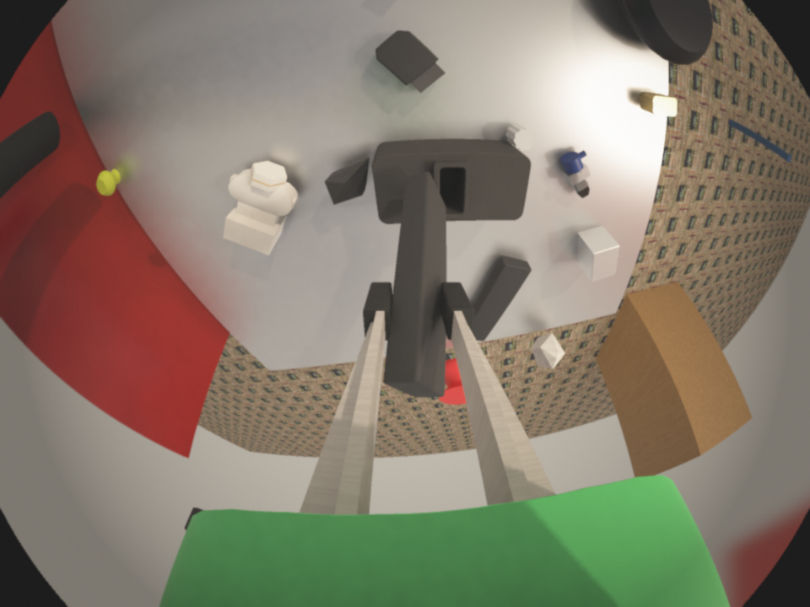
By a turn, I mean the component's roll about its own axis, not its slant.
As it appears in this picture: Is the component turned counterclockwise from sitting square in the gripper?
Yes

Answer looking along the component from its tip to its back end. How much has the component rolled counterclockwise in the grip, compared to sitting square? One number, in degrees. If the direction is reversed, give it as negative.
-24.3
